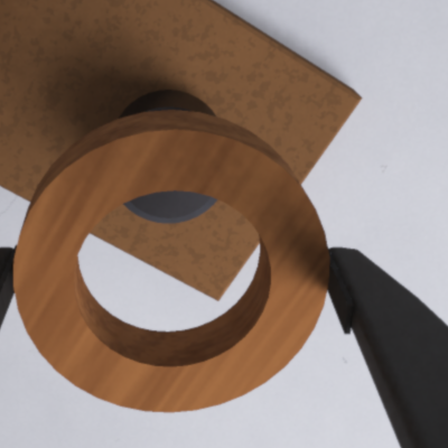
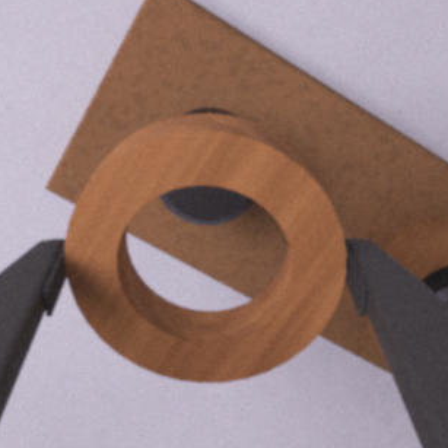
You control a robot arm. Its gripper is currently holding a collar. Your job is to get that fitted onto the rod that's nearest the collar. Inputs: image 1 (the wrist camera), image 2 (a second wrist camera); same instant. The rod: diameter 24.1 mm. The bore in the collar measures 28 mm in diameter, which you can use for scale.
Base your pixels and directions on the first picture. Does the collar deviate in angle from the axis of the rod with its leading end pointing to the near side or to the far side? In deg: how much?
0°
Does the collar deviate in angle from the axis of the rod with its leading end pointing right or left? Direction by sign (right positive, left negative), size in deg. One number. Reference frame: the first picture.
-2
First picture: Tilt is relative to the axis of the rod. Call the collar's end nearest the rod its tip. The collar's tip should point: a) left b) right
b
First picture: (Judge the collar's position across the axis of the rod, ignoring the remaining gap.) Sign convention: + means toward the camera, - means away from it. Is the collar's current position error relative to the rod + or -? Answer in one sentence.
The error is -.
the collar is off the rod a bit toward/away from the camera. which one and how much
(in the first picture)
away, 1 mm
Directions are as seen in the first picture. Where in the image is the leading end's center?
(169, 252)
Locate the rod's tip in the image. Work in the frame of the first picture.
(168, 170)
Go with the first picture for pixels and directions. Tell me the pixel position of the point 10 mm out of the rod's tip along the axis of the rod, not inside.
(169, 188)
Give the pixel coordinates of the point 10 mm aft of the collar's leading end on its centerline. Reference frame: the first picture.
(172, 282)
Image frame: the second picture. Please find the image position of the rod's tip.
(207, 179)
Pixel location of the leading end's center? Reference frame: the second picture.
(207, 240)
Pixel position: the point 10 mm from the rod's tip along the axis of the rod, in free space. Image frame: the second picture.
(207, 195)
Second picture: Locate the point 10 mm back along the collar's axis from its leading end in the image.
(204, 267)
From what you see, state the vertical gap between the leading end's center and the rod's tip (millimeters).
35 mm
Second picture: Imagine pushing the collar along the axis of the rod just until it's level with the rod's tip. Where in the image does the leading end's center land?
(209, 173)
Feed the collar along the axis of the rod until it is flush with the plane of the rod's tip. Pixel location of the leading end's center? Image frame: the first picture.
(167, 176)
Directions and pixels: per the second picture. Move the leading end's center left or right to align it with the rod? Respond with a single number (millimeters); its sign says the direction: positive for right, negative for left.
0
